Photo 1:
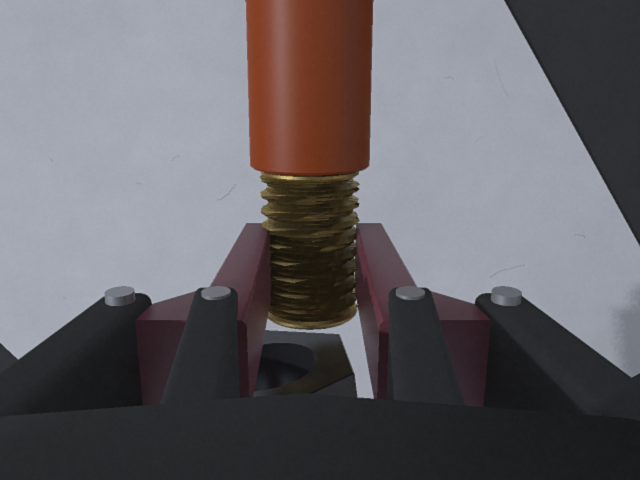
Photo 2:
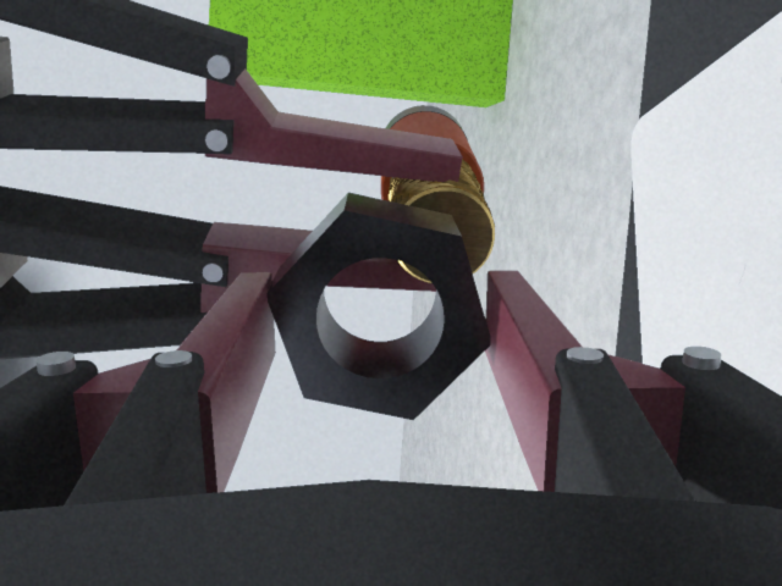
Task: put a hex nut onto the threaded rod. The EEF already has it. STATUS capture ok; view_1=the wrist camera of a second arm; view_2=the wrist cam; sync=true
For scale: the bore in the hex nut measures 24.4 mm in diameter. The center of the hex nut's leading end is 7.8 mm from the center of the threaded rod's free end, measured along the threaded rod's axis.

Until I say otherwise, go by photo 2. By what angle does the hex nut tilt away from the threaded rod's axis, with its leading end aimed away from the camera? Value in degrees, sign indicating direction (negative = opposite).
+7.4
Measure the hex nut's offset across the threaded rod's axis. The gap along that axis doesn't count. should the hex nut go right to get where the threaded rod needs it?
yes
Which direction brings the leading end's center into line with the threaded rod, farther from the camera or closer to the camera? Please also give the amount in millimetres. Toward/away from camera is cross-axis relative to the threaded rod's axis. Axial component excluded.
closer, 7 mm
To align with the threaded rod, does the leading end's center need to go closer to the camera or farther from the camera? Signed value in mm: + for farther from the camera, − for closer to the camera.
-7
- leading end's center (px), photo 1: (264, 365)
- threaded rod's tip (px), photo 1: (310, 312)
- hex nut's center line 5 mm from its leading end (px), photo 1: (267, 384)
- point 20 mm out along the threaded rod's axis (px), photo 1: (310, 385)
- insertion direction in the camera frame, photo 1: [0.00, -0.97, -0.24]
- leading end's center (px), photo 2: (380, 288)
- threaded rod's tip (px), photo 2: (443, 237)
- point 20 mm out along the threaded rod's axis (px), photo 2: (451, 273)
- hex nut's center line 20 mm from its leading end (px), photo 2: (380, 319)
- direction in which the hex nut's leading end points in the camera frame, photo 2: [-0.01, -0.28, 0.96]
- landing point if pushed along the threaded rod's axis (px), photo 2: (379, 274)
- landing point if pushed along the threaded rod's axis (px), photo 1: (263, 333)
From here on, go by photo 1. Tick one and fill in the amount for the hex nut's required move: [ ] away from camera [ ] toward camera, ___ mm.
Away from camera, 13 mm
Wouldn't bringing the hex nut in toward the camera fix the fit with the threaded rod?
No
